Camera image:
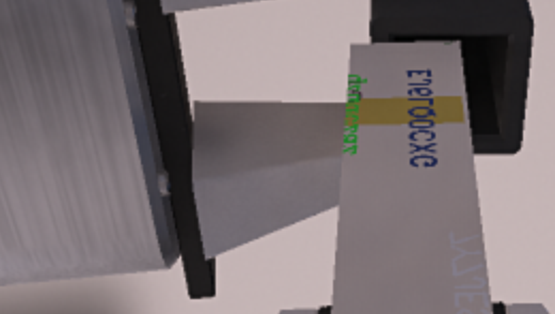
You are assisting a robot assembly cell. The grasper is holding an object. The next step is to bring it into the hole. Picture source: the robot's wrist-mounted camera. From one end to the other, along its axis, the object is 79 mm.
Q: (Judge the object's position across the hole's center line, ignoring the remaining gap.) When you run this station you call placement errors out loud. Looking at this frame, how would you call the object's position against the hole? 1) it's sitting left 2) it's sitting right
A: 1
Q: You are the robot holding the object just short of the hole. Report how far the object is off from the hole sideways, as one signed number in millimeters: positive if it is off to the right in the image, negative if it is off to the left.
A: -7.9 mm
